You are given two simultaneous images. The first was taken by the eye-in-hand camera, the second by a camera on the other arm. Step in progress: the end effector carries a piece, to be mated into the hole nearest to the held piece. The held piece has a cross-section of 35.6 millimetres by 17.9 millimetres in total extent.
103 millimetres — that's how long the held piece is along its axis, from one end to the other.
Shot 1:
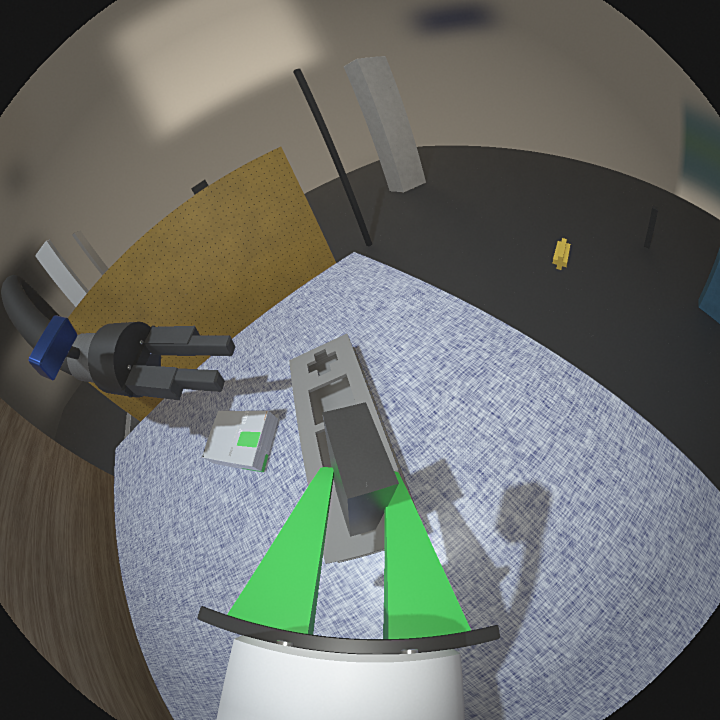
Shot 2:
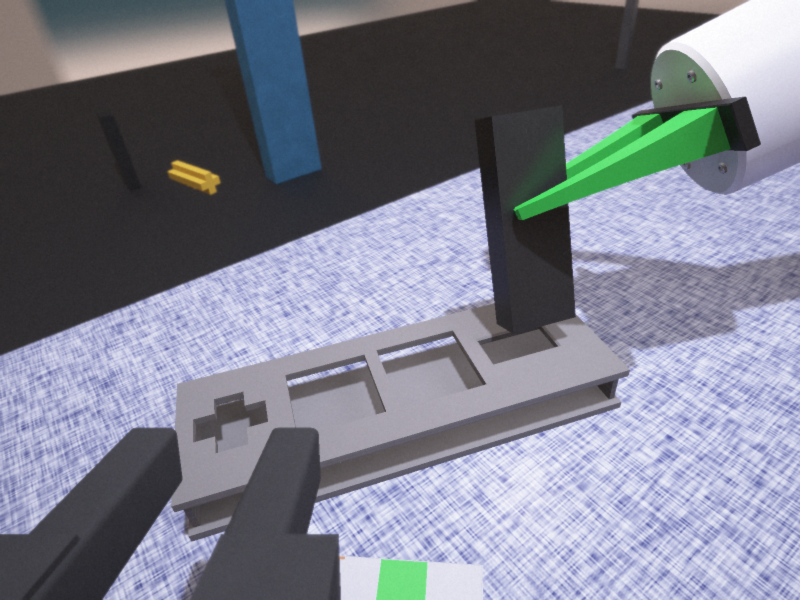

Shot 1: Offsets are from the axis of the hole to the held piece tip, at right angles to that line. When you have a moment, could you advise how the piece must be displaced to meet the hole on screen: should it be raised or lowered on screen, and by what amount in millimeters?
Raised, 7.2 mm

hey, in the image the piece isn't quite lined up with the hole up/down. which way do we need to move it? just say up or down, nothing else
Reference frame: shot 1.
up

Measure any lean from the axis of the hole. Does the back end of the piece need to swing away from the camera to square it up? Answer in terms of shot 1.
Yes

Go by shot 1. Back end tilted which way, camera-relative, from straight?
Toward the camera.

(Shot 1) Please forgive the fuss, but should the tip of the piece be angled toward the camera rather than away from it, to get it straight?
Yes

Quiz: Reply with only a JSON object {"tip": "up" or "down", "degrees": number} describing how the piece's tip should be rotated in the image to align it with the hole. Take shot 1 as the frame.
{"tip": "up", "degrees": 13}

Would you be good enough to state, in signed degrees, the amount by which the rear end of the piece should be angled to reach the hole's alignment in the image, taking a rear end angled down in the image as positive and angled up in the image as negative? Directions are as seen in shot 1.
+13°

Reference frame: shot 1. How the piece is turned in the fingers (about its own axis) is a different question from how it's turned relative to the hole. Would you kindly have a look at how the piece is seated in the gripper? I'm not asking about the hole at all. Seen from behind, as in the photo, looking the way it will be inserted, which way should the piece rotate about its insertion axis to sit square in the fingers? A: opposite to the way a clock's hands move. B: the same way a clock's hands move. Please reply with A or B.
B

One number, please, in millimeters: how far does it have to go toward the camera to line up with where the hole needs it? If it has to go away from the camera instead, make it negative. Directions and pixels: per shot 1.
-5.5 mm

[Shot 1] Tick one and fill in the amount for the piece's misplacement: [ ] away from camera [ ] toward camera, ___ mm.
Toward camera, 5.5 mm

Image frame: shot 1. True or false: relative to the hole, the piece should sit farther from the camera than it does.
True

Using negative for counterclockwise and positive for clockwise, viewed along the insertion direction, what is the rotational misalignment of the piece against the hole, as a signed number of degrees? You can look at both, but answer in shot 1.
-2°

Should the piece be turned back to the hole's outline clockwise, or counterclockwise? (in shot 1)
clockwise
